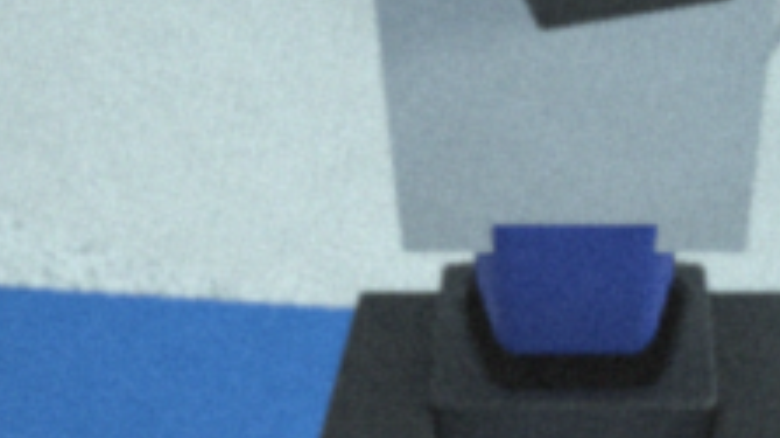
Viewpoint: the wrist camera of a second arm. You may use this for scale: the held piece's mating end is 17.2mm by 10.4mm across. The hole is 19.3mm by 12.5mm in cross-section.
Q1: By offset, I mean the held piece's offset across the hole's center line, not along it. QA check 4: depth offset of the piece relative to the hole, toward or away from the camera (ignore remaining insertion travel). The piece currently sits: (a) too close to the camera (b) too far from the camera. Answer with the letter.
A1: b

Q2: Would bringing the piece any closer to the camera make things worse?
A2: No

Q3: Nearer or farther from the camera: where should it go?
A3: nearer
